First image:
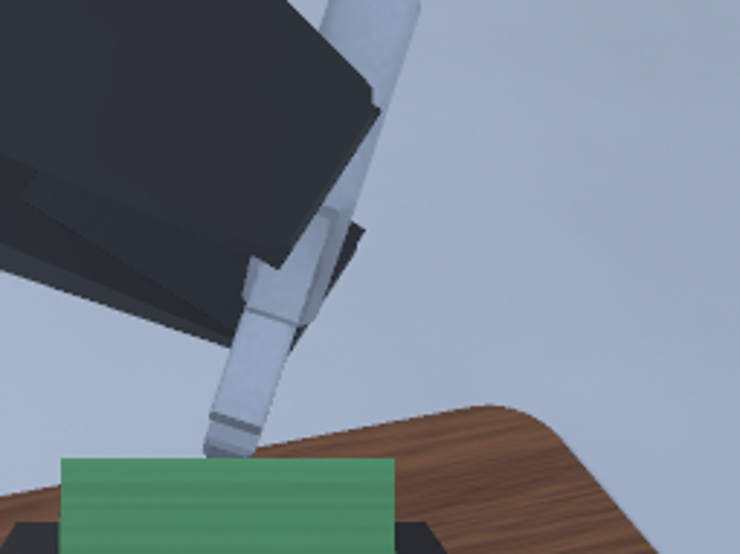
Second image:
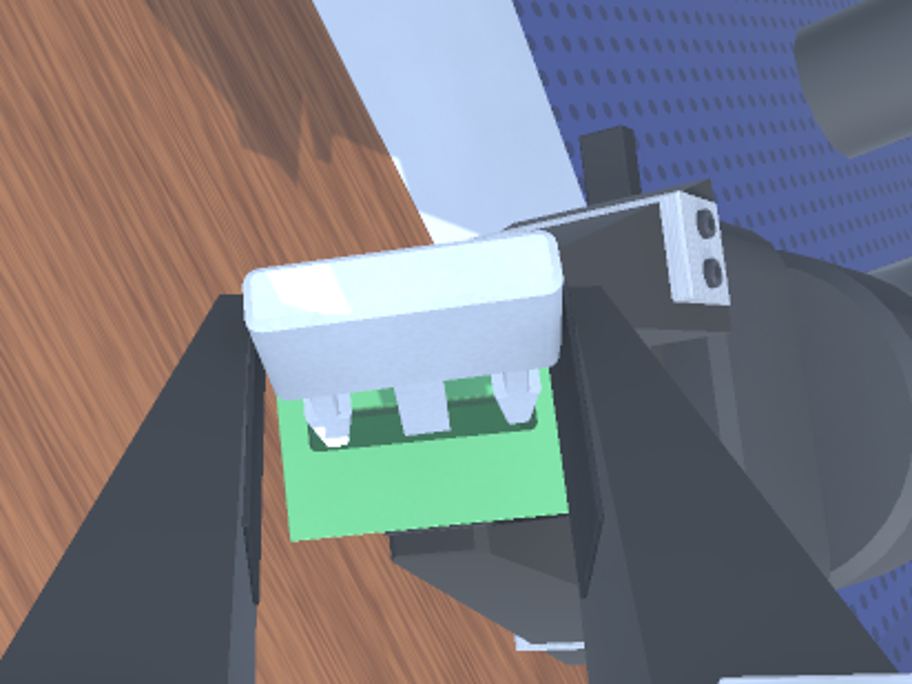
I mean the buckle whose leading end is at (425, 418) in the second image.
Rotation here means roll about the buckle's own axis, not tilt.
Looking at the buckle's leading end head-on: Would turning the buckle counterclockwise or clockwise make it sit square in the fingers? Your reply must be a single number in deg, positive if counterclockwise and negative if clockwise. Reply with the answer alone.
4.0
